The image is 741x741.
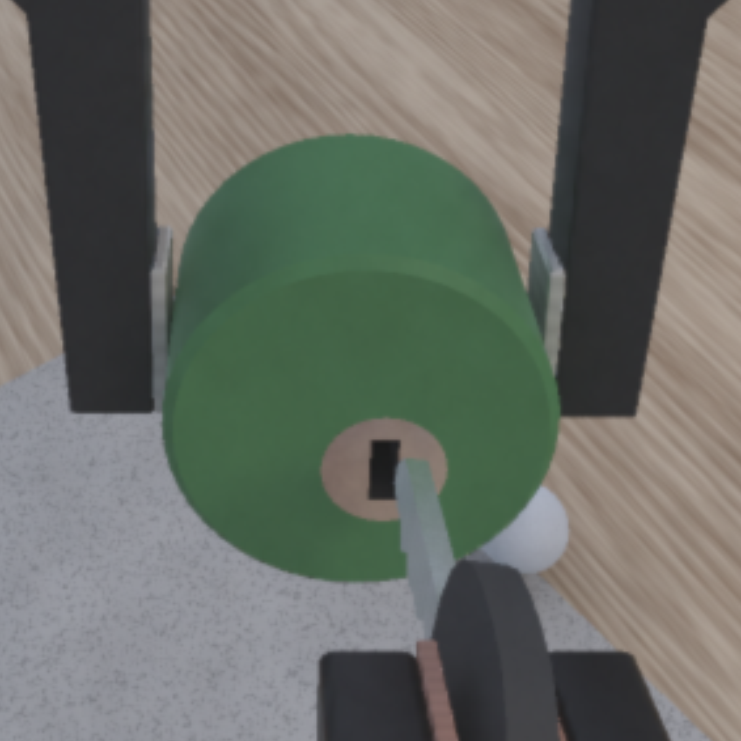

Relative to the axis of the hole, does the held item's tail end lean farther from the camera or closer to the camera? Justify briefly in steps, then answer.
Tip at (407, 474)
30 mm back along its center line: (454, 679)
If it were straight, that would be at (445, 731)
The difference has a component of 46.4 px closer to the camera
At about 10.08 px/mm, that's 46.4 / 10.08 = 4.6 mm
Its tail end leans asin(4.6 / 30) = 9° that way, so its tip points farther from the camera
Answer: Closer
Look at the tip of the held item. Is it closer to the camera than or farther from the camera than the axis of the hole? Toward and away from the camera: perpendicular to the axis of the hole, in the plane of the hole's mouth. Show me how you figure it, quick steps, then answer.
Tip at (407, 474), hole at (384, 470)
Gap along the axis ≈ 5.7 mm
Pushed straight in, it lands at (402, 437)
Its miss has a component of 30.1 px closer to the camera
Scale that way ≈ 8.28 px/mm
Offset = 30.1 / 8.28 = 3.6 mm
Answer: Closer
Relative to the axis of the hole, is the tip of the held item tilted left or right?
Left
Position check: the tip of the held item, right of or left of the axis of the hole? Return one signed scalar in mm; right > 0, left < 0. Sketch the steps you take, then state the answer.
Tip at (407, 474), hole at (384, 470)
Gap along the axis ≈ 5.7 mm
Pushed straight in, it lands at (402, 437)
Its miss has a component of 22.2 px right
Scale that way ≈ 10.14 px/mm
Offset = 22.2 / 10.14 = 2.2 mm
Answer: 2.2
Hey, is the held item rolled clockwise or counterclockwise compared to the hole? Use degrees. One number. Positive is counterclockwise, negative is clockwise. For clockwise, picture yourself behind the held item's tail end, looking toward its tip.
-7
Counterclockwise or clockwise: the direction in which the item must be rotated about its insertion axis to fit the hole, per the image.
counterclockwise
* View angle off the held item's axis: 30°
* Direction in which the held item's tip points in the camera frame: [0.00, -0.25, 0.97]
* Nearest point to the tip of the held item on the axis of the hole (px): (388, 507)
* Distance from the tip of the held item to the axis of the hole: 4.2 mm
